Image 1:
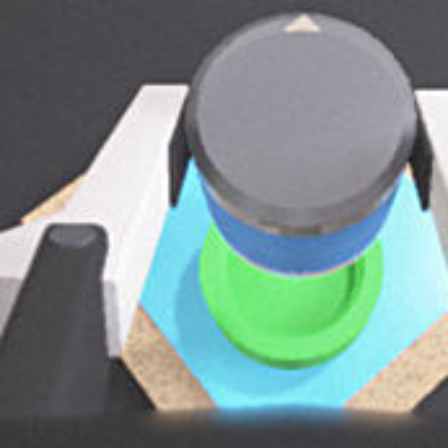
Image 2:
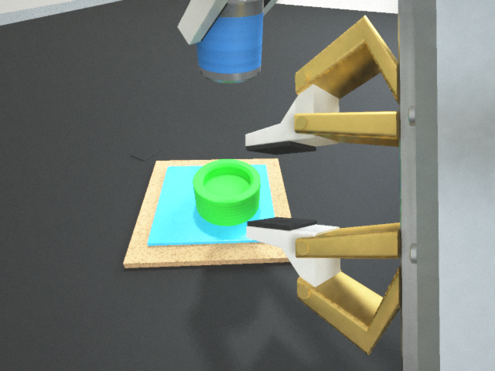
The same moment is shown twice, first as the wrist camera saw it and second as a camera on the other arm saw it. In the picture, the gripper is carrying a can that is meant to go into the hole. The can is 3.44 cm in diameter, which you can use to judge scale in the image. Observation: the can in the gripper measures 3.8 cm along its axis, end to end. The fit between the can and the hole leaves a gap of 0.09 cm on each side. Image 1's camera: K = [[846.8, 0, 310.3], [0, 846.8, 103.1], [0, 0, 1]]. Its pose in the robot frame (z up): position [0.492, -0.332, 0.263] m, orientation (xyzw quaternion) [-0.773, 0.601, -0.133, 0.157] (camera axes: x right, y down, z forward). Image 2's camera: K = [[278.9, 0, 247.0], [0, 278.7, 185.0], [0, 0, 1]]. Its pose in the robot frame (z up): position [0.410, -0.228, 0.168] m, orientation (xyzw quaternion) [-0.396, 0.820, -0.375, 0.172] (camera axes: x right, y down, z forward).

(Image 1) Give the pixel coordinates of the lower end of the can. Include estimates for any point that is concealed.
(299,188)
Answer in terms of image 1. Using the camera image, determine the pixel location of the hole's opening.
(292,263)
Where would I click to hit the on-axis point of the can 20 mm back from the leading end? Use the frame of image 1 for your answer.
(300,151)
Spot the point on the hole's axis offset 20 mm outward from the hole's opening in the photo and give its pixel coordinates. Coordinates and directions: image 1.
(292,244)
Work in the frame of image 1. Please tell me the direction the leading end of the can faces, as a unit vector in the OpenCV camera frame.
[-0.02, 0.40, 0.92]
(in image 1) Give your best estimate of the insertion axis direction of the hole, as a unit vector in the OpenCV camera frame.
[-0.02, 0.40, 0.92]
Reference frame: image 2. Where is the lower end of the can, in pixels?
(229,72)
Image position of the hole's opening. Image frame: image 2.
(226,178)
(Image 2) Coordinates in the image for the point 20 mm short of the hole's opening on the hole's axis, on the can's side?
(226,156)
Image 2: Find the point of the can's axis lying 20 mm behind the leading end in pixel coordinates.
(228,33)
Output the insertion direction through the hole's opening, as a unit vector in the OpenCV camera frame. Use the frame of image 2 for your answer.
[-0.02, 0.75, 0.66]
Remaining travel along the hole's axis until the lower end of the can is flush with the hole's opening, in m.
0.079 m
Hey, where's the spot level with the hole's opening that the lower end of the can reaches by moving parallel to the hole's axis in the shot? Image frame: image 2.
(232,179)
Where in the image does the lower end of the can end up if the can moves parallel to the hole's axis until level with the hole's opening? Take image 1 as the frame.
(297,278)
